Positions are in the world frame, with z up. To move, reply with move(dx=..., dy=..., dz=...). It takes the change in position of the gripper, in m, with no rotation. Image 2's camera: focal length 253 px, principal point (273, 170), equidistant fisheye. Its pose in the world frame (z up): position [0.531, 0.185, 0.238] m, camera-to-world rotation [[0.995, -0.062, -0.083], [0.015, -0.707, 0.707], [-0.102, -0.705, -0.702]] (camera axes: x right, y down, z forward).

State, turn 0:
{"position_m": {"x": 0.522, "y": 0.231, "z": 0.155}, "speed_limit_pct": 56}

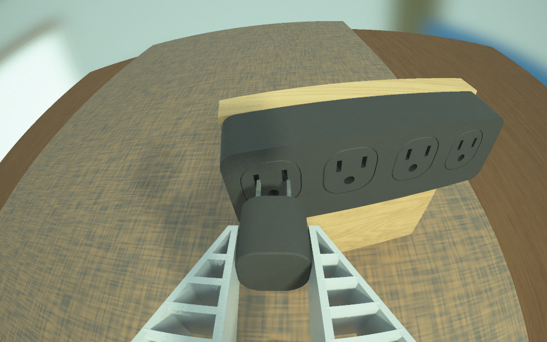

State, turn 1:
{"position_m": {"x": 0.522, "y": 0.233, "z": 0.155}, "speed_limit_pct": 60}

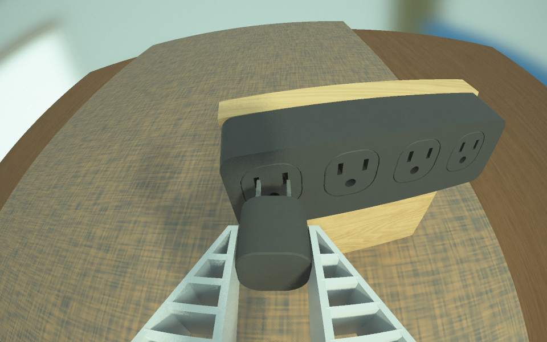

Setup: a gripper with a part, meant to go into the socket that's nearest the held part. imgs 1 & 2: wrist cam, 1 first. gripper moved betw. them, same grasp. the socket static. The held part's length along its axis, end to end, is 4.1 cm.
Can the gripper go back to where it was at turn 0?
move(dx=0.000, dy=-0.002, dz=0.000)

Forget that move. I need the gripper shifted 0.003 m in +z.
move(dx=0.000, dy=0.000, dz=0.003)

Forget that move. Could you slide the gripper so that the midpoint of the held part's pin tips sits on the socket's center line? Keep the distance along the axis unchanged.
move(dx=0.000, dy=0.000, dz=0.000)
